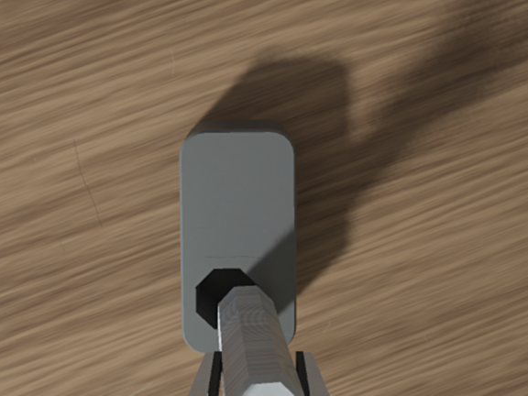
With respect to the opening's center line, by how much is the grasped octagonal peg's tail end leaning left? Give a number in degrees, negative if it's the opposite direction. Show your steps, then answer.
Tip at (245,312)
30 mm back along its center line: (254,360)
If it were straight, that would be at (246,370)
The difference has a component of 8.1 px right
At about 3.48 px/mm, that's 8.1 / 3.48 = 2.3 mm
Its tail end leans asin(2.3 / 30) = 4° that way, so its tip points left
=> -4
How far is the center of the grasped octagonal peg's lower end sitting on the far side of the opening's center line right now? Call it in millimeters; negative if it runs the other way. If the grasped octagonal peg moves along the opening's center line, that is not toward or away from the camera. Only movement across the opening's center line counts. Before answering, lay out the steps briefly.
Tip at (245,312), opening at (226,298)
Gap along the axis ≈ 1.2 mm
Pushed straight in, it lands at (245,310)
Its miss has a component of 12.0 px away from the camera
Scale that way ≈ 2.78 px/mm
Offset = 12.0 / 2.78 = 4.3 mm
=> 4.3
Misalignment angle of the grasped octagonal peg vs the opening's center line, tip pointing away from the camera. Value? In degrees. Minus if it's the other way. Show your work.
If it were straight, the grasped octagonal peg would be seen about 30° from end-on
It's seen about 25° from end-on
Its tail end leans 30 - 25 = 5° toward the camera, so its tip points away from the camera
=> 5
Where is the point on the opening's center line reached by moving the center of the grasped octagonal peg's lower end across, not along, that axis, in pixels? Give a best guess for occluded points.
(226,300)
